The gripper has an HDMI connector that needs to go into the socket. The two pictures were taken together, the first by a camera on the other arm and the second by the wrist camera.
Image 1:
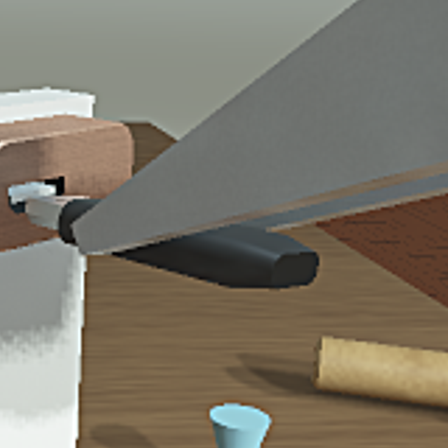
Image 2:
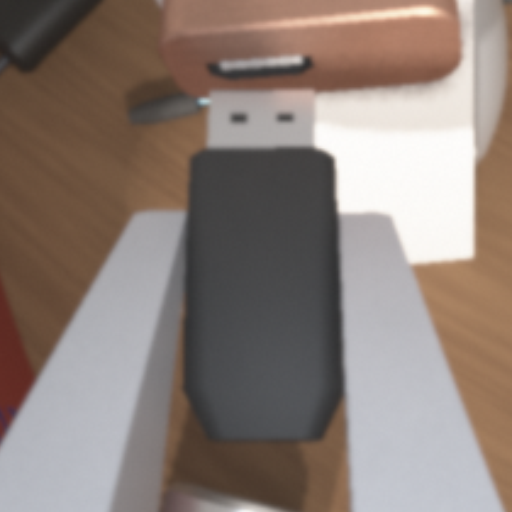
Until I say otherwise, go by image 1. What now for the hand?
Turn the HDMI connector 8° counterclockwise, as seen from its rear end. Move the HDMI connector 1.7 mm up in the image and 0.5 mm closer to the camera. Then slide it straight in.
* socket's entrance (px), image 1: (36,195)
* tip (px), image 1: (51,209)
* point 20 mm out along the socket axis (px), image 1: (130,218)
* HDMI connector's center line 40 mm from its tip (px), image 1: (260,261)
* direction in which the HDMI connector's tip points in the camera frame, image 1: [-0.70, -0.18, 0.69]
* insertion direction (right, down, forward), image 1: [-0.70, -0.18, 0.69]
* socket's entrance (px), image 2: (261,68)
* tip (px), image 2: (263,97)
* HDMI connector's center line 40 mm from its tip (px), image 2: (264,394)
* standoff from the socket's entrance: 3.4 mm
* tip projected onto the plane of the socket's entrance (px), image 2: (263,75)
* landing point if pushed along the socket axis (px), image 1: (36,205)
